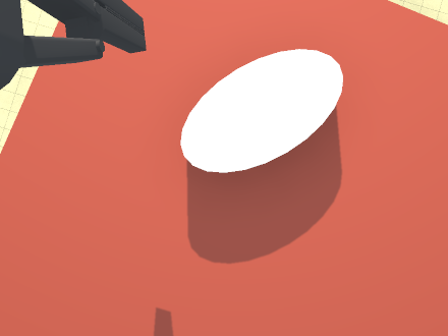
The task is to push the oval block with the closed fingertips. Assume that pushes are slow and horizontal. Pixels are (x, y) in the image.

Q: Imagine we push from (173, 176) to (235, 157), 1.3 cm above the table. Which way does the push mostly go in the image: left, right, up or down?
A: right

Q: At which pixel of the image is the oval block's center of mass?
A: (261, 113)

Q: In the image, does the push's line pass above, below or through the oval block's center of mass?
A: Below it

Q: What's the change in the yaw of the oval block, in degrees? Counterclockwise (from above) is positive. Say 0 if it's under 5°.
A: 10
